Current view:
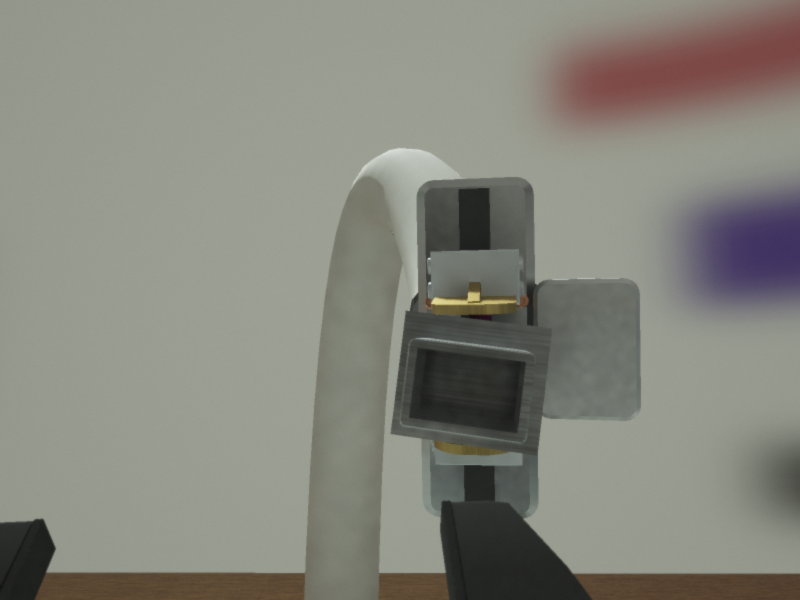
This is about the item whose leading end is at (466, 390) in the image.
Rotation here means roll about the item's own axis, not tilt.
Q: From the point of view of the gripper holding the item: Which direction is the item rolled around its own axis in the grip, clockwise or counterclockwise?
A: Counterclockwise
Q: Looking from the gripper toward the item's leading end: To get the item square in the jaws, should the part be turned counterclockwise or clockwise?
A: Clockwise
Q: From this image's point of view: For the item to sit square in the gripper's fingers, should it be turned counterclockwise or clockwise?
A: Counterclockwise
